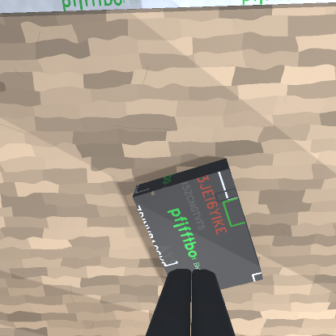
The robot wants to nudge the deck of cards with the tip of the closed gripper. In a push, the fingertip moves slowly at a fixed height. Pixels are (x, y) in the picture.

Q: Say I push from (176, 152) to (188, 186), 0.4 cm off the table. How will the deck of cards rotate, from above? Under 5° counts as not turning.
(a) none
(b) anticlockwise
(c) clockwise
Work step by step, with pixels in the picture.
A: In the picture, it goes mostly down.
The center of mass is at (201, 233).
The push's line passes through the center of mass.
Pushing down, through the center of mass, slides it with almost no turn.
Answer: a
